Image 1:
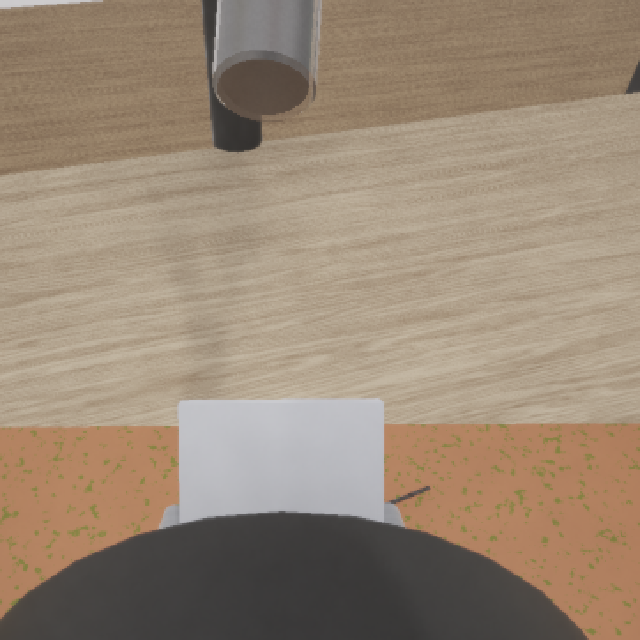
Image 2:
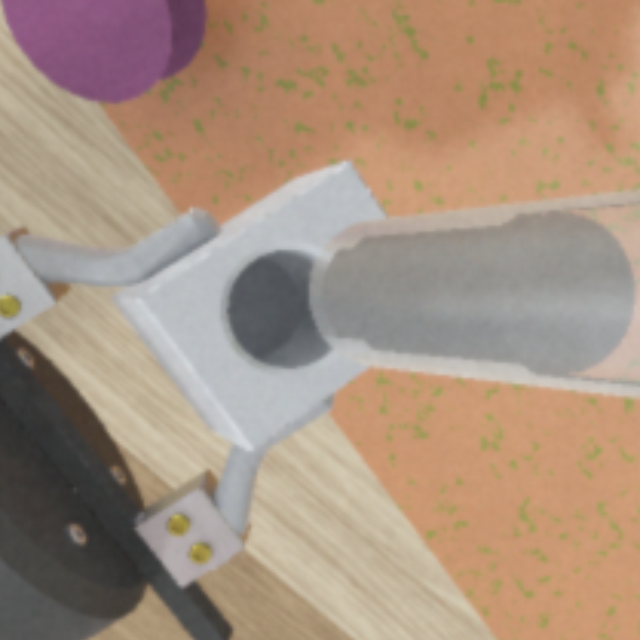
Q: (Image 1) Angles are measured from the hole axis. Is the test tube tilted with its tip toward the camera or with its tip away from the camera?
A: It's tilted 5° with its tip toward the camera.

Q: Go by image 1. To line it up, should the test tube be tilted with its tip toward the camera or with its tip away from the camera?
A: Tilt it 5° with its tip away from the camera.

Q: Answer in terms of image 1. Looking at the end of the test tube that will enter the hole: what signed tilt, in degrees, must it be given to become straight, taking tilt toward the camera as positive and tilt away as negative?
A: -5°

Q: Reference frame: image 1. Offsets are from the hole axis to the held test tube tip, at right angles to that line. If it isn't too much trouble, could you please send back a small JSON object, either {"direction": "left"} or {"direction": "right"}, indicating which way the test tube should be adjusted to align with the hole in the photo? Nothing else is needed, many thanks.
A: {"direction": "right"}

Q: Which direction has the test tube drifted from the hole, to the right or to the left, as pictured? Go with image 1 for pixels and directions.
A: It has drifted to the left.

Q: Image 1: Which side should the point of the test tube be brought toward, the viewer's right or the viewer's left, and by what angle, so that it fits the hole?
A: The viewer's right, 4°

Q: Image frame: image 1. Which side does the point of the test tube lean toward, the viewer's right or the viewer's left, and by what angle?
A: The viewer's left, 4°

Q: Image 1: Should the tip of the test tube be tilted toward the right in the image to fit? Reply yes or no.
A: yes

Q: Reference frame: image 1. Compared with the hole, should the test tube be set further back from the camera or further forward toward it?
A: Further forward
